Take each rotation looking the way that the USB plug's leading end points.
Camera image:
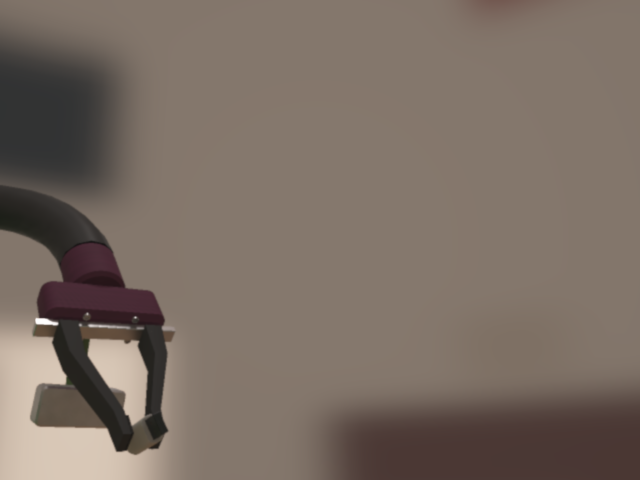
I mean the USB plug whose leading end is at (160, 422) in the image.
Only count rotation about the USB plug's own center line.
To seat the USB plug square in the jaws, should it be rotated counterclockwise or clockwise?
counterclockwise
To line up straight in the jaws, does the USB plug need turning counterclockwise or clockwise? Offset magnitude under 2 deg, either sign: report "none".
counterclockwise
